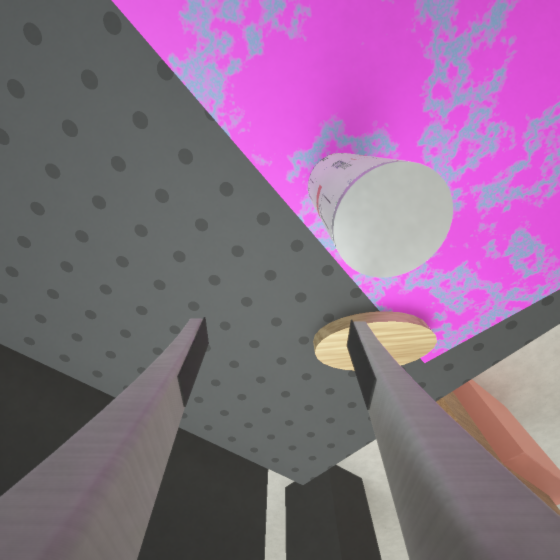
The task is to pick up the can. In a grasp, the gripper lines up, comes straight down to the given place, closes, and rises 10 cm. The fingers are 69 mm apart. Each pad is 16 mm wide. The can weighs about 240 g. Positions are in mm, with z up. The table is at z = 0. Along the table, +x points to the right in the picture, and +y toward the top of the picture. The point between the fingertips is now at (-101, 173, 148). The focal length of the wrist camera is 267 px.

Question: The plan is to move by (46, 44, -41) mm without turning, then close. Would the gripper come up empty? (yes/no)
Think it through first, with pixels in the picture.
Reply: Open fingertips: (299, 219) and (424, 222)
Their height above the table: 108 mm
Way in: clear.
The fingers overlap it by 26 mm from their tips.
Width at the pads: 53 mm
Once gripped, the pads press on it head-on.
Weight: about 240 g
Center of mass: (355, 198), 5 mm horizontally from the middle of where it's gripped
The pads can hold that.
Answer: no

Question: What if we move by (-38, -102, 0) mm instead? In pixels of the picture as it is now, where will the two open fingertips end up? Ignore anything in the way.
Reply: (168, 454) and (273, 456)

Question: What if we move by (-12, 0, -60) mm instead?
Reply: (211, 276) and (311, 278)
